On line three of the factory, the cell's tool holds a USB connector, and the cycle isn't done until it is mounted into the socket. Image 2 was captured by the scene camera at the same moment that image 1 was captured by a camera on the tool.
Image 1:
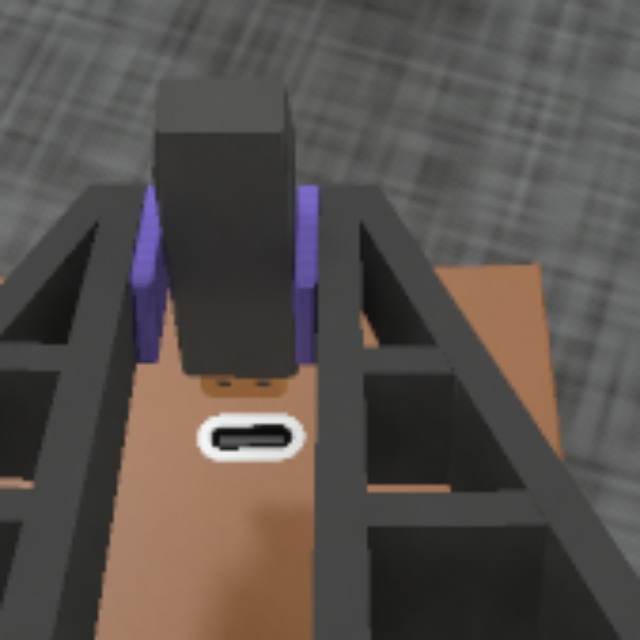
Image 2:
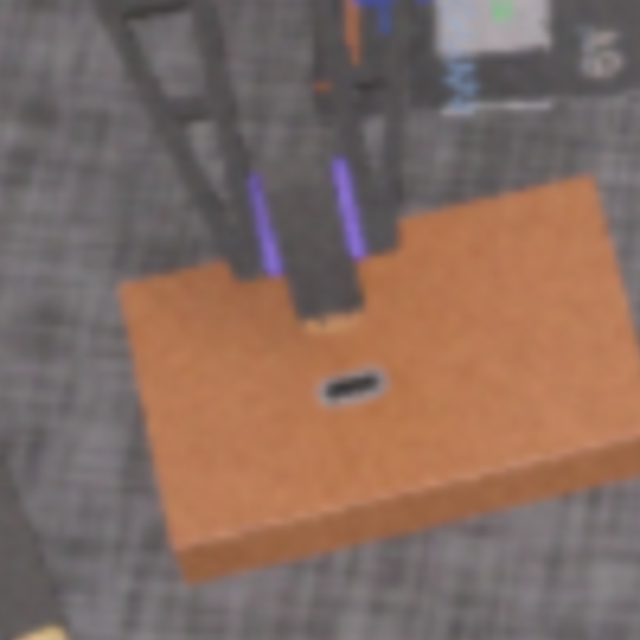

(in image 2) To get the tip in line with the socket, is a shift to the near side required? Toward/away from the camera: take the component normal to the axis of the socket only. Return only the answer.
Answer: yes
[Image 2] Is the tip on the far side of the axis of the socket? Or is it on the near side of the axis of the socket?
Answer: far side
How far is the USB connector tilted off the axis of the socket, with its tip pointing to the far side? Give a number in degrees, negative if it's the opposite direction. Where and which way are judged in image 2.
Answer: 0
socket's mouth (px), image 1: [251, 437]
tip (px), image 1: [244, 386]
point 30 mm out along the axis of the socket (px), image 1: [238, 294]
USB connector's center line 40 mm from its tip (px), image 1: [223, 144]
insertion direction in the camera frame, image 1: [0.02, 0.62, 0.79]
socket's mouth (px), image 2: [352, 387]
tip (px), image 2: [335, 324]
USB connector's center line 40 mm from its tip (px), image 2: [298, 190]
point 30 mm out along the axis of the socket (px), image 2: [325, 292]
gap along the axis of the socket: 16 mm
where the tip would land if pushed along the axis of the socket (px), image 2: [349, 374]
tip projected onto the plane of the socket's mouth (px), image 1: [251, 457]
